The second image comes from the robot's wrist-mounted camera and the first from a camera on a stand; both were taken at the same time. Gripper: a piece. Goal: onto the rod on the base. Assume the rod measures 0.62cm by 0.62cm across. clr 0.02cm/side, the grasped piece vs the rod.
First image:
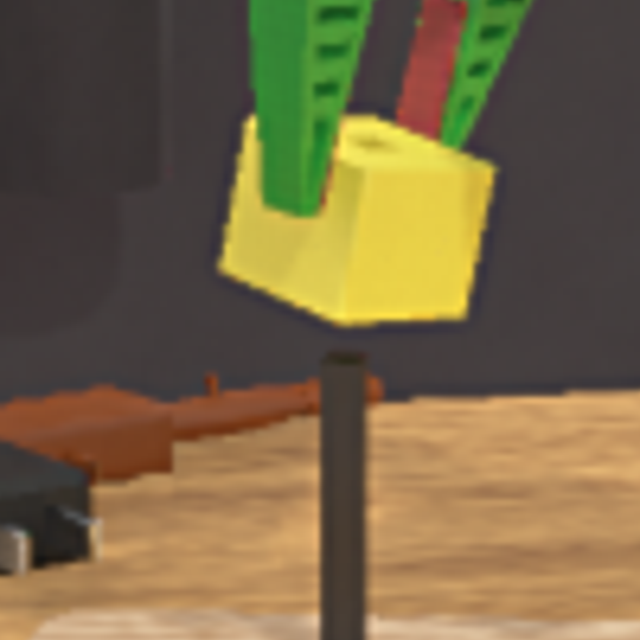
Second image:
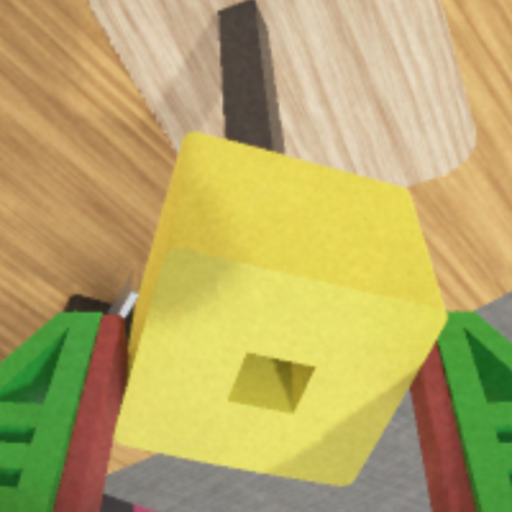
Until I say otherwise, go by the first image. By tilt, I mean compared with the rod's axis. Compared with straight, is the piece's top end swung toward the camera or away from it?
The top end is swung toward the camera.

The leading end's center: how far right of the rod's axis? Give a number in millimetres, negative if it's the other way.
-0.2

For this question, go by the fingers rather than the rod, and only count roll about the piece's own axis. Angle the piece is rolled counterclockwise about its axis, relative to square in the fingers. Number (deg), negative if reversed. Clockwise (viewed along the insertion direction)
-18
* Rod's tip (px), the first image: [343, 352]
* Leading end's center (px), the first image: [342, 293]
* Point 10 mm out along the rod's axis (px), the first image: [343, 281]
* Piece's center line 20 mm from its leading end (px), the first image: [369, 152]
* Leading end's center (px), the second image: [267, 253]
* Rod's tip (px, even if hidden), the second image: [261, 201]
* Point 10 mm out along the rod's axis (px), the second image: [267, 262]
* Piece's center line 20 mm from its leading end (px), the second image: [270, 375]
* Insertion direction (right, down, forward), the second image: [-0.09, -0.66, 0.75]
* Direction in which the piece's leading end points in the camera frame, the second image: [-0.03, -0.51, 0.86]
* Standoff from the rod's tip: 8.4 mm
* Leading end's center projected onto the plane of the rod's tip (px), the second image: [261, 202]
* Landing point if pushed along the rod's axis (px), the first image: [342, 352]
